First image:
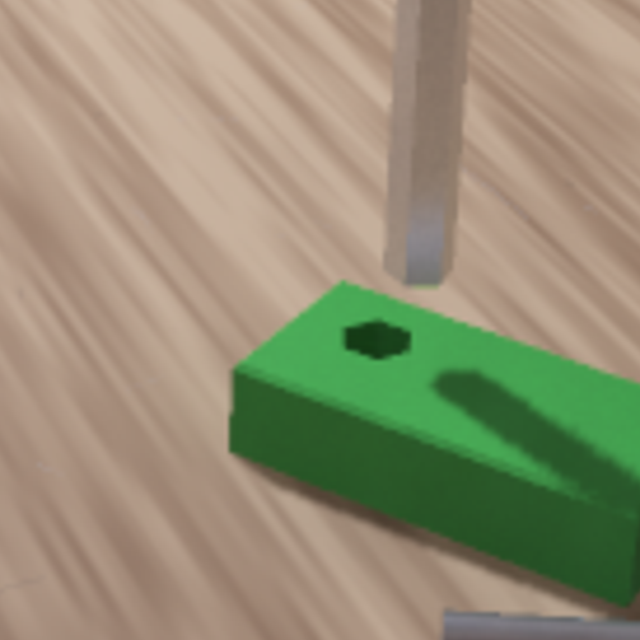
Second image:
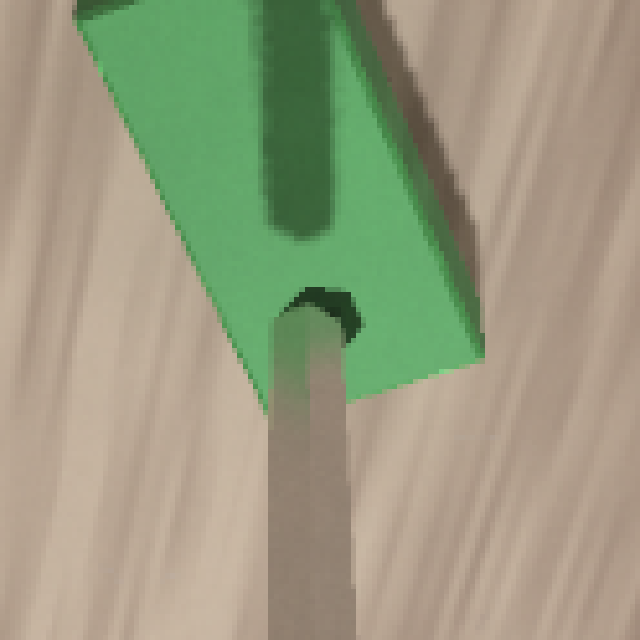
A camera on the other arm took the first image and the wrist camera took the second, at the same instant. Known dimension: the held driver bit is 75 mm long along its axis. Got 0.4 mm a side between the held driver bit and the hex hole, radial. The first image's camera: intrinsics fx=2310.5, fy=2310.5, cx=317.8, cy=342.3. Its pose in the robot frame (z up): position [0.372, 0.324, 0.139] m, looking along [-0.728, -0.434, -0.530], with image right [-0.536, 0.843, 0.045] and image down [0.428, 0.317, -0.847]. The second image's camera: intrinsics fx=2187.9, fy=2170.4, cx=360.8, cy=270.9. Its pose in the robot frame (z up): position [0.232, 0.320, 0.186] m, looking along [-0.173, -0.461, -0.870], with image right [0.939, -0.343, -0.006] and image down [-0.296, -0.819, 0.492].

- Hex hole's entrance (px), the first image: (377, 339)
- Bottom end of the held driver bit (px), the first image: (418, 272)
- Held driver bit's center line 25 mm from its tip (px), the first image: (430, 52)
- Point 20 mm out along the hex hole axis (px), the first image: (389, 170)
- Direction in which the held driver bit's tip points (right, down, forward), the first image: [-0.02, 0.83, 0.56]
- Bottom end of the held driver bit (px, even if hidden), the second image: (305, 336)
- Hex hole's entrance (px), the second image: (322, 320)
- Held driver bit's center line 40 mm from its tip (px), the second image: (311, 612)
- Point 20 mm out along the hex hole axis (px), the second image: (317, 439)
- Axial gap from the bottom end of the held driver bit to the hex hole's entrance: 1.0 cm
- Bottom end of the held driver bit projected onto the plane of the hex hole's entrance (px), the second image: (308, 281)
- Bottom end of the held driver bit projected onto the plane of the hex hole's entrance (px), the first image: (411, 354)
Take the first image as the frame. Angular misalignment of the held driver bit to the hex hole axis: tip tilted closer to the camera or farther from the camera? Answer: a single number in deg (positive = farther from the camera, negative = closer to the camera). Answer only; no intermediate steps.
+2.1
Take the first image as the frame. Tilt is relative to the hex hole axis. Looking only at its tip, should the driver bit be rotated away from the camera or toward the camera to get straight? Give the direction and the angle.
Toward the camera, 2.1°
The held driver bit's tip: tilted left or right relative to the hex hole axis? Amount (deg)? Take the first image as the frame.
Right, 1.1°
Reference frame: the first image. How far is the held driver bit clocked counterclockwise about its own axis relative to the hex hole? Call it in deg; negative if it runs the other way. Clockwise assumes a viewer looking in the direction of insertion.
-22.9
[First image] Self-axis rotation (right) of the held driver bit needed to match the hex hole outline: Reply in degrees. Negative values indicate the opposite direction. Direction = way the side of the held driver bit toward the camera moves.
+22.9
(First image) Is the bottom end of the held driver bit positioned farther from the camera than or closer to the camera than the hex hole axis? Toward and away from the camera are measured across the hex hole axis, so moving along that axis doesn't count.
Closer
